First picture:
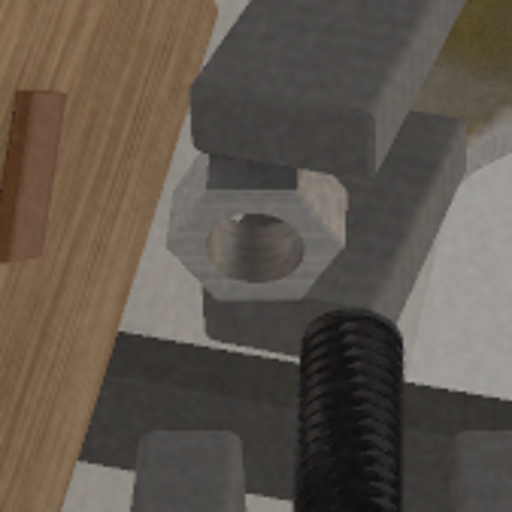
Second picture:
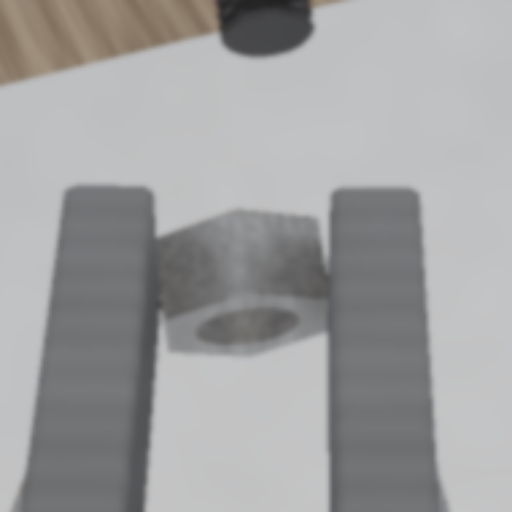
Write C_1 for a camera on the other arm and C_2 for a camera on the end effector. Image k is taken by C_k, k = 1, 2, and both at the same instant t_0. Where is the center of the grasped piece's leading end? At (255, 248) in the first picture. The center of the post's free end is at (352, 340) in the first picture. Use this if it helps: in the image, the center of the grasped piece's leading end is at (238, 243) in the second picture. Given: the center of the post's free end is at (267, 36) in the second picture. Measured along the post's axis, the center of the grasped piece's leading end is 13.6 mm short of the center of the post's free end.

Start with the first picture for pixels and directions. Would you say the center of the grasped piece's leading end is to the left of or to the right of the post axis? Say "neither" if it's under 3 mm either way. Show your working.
Leading end at (255, 248), post at (352, 340)
Gap along the axis ≈ 13.6 mm
Pushed straight on, it lands at (244, 375)
Its miss has a component of 105.7 px to the left
Scale that way ≈ 13.1 px/mm
Offset = 105.7 / 13.1 = 8.1 mm
Answer: left

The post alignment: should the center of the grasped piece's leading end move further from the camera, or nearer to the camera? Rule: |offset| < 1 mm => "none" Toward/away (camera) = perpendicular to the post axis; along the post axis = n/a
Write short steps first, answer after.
The first picture: leading end at (255, 248), post at (352, 340)
The second picture: leading end at (238, 243), post at (267, 36)
Let g be the gap along the axis, d the offset away from the first picture's camera, and s the offset to the right in the first picture
s ≈ -8.1 mm
In the first picture it looks 7.3 mm out along the axis: 0.75 g - 0.66 d - 0.02 s = 7.3
In the second picture it looks -4.5 mm across the axis (right is positive): -1.0 d - 0.01 s = -4.5
Solving: g = 13.5 mm, d = 4.6 mm
Answer: nearer
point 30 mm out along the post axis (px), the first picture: (359, 82)
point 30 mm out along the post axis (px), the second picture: (317, 412)
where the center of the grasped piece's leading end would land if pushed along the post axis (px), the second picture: (220, 88)
